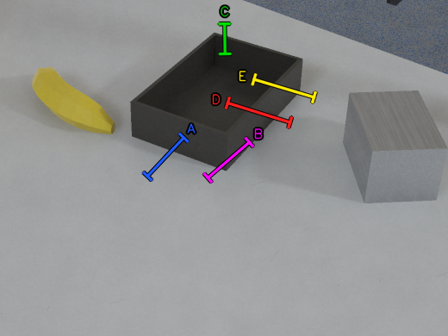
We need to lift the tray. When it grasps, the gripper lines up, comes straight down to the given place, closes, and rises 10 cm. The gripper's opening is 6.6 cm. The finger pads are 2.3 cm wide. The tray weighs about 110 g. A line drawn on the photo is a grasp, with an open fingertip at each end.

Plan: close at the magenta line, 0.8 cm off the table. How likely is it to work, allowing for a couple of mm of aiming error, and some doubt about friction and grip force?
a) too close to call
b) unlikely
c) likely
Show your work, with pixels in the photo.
Open fingertips: (207, 177) and (249, 142)
Way in: a finger hits the tray at (249, 114).
Answer: b
